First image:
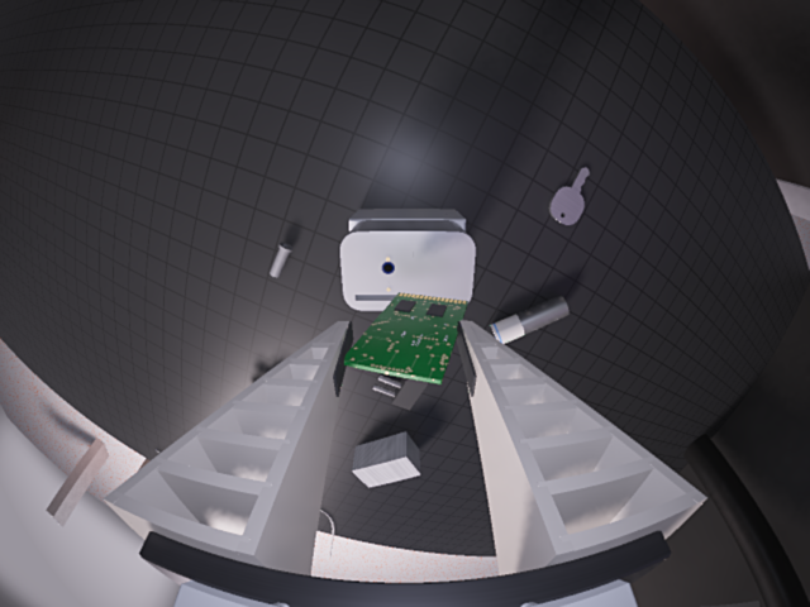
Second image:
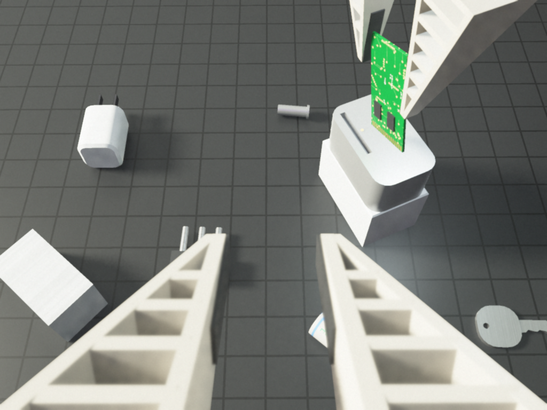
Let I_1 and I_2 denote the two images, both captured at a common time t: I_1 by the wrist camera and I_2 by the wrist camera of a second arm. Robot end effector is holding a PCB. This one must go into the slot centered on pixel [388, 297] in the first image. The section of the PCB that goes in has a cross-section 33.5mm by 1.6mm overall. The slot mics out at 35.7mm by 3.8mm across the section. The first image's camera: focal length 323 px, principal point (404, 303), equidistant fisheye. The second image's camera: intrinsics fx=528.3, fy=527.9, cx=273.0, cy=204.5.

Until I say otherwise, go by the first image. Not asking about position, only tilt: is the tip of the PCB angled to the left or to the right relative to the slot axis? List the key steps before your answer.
Tip at (432, 297)
50 mm back along its center line: (399, 354)
If it were straight, that would be at (444, 358)
The difference has a component of 44.8 px to the left
At about 2.98 px/mm, that's 44.8 / 2.98 = 15.0 mm
Its tail end leans asin(15.0 / 50) = 17° that way, so its tip points to the right
=> right
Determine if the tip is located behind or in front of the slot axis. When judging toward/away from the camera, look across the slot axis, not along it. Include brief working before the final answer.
The first image: tip at (432, 297), slot at (388, 297)
The second image: tip at (387, 137), slot at (355, 132)
Let g be the gap along the axis, d the offset away from the first image's camera, and s the offset to the right in the first image
s ≈ 21.8 mm
In the first image it looks -2.2 mm out along the axis: 0.41 g + 0.9 d - 0.14 s = -2.2
In the second image it looks 0.4 mm out along the axis: 0.63 g - 0.5 d - 0.59 s = 0.4
Solving: g = 16.0 mm, d = -6.3 mm
=> in front
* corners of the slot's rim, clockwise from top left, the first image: (354, 294), (423, 294), (422, 300), (355, 301)
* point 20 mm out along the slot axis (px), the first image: (386, 315)
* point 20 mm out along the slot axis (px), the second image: (360, 111)
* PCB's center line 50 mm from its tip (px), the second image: (389, 61)
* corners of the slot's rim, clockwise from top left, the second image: (339, 113), (344, 111), (372, 152), (367, 154)
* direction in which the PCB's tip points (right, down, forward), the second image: [0.13, 0.72, 0.68]
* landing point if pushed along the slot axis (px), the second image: (382, 153)
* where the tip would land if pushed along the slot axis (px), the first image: (430, 285)
